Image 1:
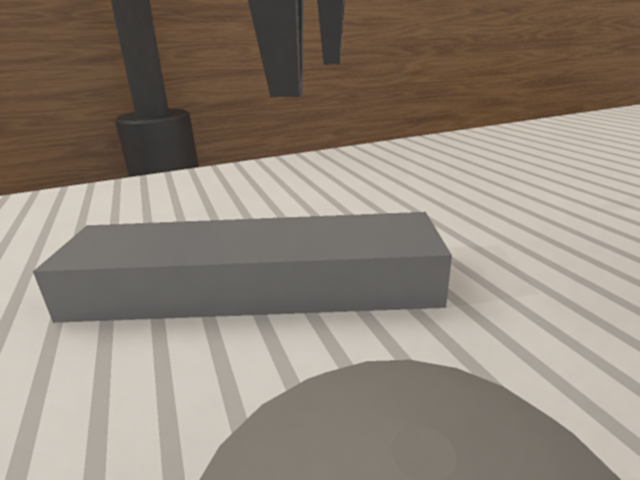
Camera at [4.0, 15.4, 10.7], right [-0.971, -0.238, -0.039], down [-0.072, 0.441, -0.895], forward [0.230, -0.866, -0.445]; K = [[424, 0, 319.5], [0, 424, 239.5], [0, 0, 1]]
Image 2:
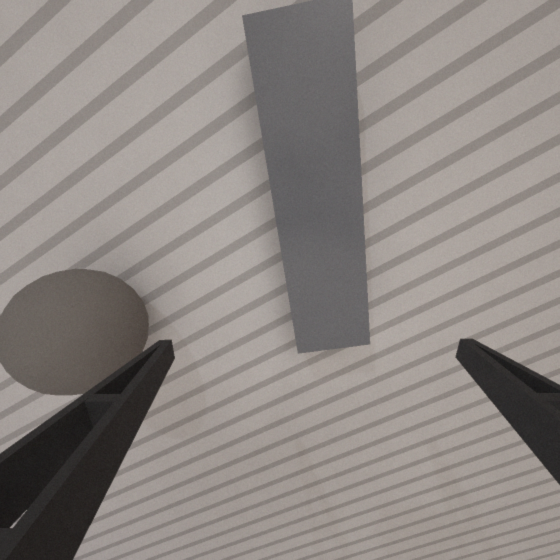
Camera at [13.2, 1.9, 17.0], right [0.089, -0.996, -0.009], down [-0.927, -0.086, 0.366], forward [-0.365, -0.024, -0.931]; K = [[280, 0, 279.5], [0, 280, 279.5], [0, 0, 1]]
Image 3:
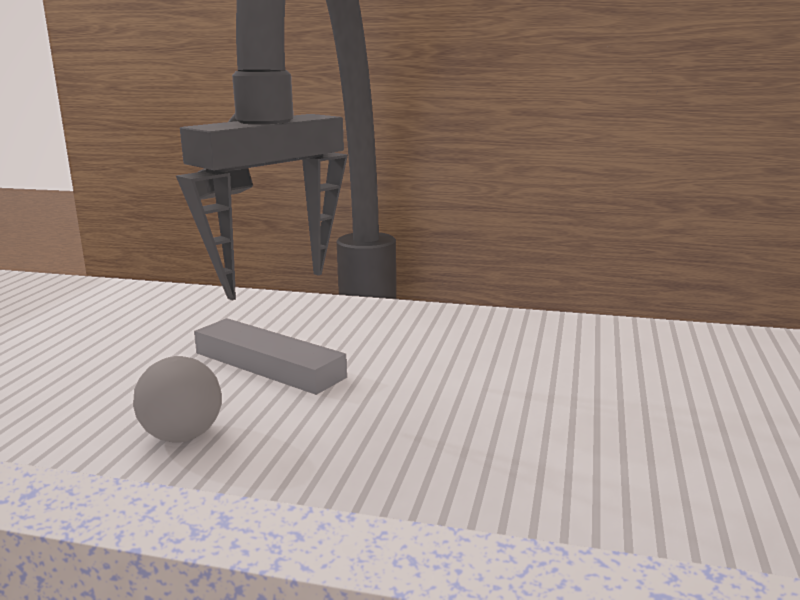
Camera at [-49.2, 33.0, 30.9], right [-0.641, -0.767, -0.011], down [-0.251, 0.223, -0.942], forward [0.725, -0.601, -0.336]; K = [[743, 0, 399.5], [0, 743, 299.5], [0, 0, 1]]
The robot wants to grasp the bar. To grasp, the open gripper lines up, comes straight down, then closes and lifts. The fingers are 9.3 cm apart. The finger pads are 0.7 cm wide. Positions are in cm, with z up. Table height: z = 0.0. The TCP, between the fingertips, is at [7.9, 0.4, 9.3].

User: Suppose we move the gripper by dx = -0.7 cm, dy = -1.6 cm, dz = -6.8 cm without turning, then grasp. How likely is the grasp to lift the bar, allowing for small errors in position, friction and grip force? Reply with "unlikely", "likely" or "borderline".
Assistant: borderline
